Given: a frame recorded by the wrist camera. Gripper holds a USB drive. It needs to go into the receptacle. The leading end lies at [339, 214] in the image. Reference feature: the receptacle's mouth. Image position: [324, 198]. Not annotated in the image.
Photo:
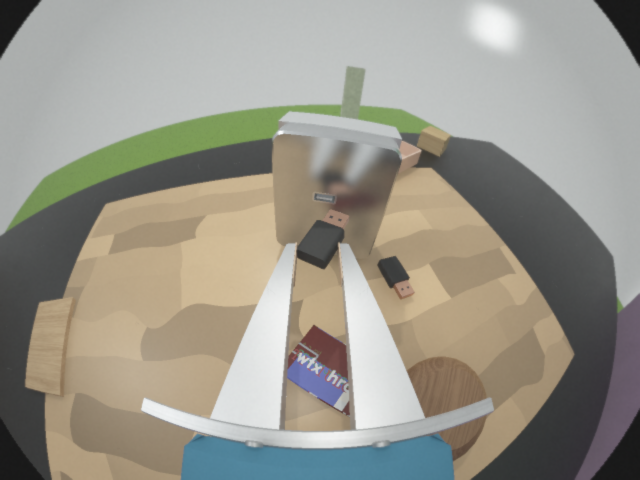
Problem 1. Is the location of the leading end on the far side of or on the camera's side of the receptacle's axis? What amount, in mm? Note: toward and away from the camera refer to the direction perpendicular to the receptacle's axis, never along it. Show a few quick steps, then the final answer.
Leading end at [339, 214], receptacle at [324, 198]
Gap along the axis ≈ 10.2 mm
Pushed straight in, it lands at [340, 204]
Its miss has a component of 3.6 px away from the camera
Scale that way ≈ 1.33 px/mm
Offset = 3.6 / 1.33 = 2.7 mm
Answer: 2.7 mm to the far side
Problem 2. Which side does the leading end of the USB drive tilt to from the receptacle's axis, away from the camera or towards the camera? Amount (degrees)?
8° towards
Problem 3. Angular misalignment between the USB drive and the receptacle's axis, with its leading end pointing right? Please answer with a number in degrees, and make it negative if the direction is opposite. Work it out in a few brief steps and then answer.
Leading end at [339, 214]
30 mm back along its center line: [314, 252]
If it were straight, that would be at [334, 253]
The difference has a component of 19.8 px left
At about 2.04 px/mm, that's 19.8 / 2.04 = 9.7 mm
Its back end leans asin(9.7 / 30) = 19° that way, so its leading end points right
Answer: 19
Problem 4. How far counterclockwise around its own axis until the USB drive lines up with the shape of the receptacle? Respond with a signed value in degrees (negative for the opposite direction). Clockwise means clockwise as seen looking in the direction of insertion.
-5
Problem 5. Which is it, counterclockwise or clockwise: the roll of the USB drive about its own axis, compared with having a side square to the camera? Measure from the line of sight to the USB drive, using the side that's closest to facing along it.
Counterclockwise
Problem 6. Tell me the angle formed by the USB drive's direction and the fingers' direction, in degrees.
30
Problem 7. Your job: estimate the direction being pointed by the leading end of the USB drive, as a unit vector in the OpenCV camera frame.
[0.47, -0.69, 0.55]
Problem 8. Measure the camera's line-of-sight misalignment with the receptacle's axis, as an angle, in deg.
35
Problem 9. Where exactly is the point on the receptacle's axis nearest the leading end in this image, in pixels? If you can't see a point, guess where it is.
[322, 208]
